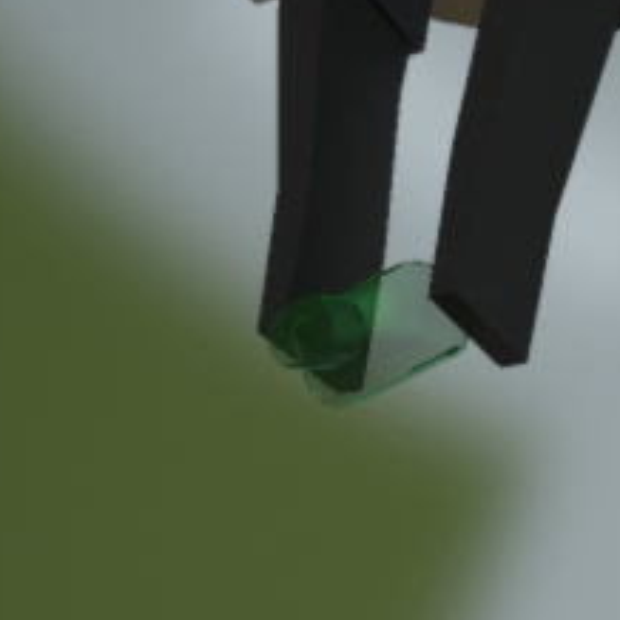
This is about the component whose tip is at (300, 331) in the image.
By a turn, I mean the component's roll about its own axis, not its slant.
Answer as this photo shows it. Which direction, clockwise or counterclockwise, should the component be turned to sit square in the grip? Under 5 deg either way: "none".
clockwise
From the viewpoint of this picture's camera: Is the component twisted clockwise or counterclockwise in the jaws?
counterclockwise
